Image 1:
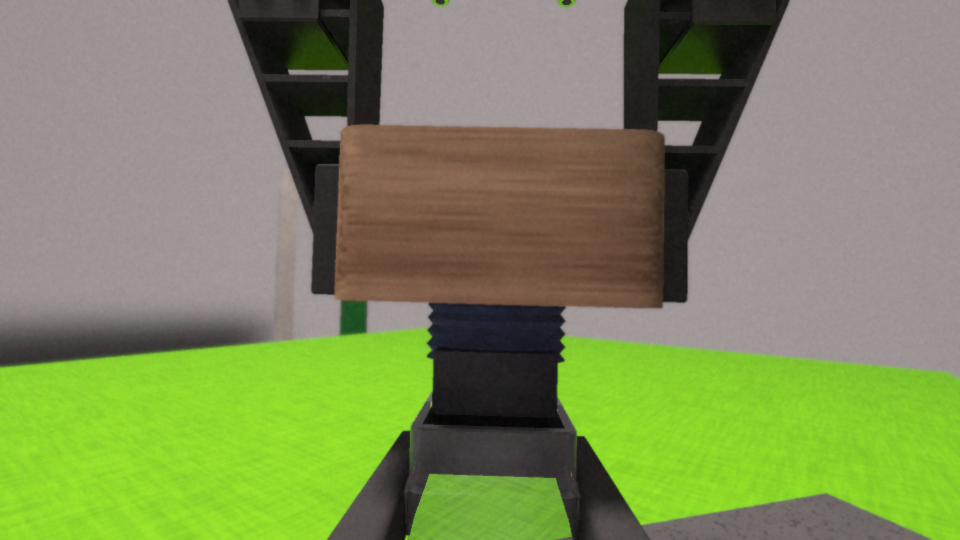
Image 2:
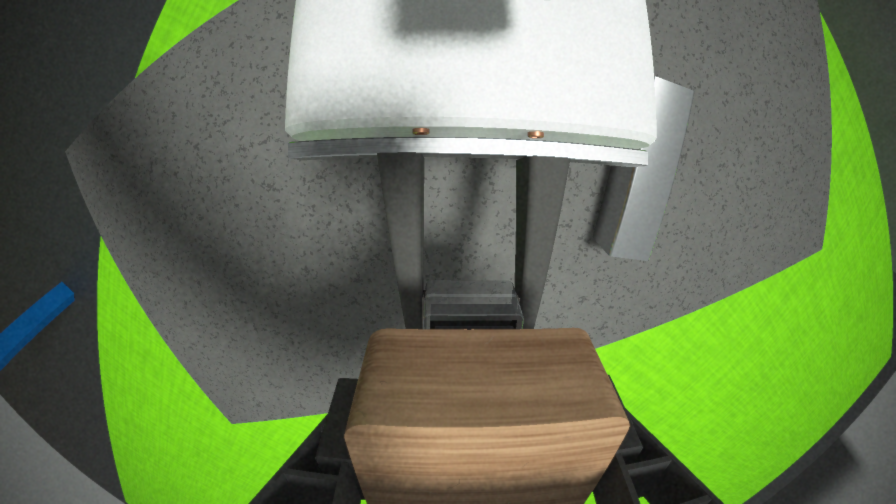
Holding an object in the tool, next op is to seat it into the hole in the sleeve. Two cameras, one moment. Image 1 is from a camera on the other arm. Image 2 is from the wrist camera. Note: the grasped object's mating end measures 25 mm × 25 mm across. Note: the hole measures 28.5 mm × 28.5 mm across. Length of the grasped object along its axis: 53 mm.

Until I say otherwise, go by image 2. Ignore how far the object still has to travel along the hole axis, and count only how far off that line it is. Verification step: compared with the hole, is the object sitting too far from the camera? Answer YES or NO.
NO

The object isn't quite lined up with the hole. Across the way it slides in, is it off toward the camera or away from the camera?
toward
